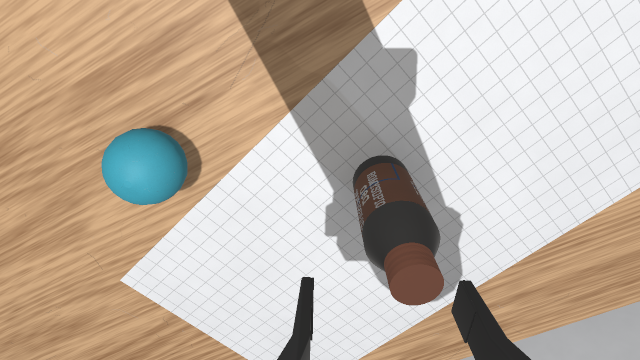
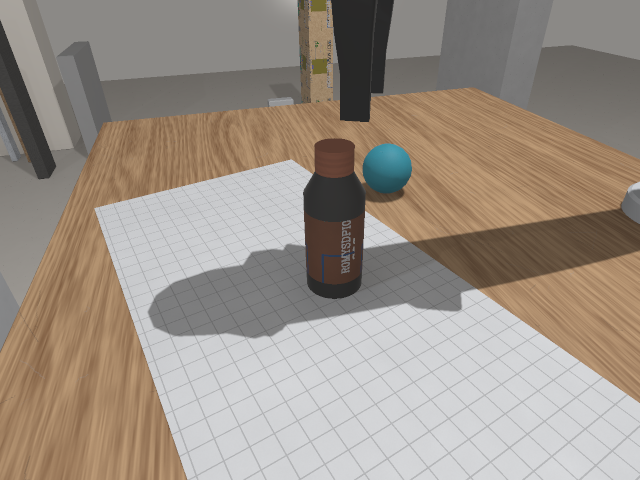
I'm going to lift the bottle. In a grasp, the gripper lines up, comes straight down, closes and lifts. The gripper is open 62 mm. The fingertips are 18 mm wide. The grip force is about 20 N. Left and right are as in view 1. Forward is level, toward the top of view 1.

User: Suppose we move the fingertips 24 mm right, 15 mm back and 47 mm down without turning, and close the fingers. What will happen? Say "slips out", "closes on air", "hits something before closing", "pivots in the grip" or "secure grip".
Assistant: secure grip
